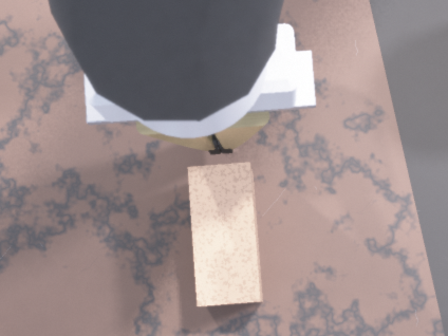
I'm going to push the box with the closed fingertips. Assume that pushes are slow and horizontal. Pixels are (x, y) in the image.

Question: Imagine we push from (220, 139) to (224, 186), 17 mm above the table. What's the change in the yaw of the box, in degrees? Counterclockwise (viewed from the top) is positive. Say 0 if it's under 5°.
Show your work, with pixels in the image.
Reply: In the image, it goes mostly down.
The center of mass is at (226, 237).
The push's line passes through the center of mass.
Pushing down, through the center of mass, slides it with almost no turn.
Answer: 0
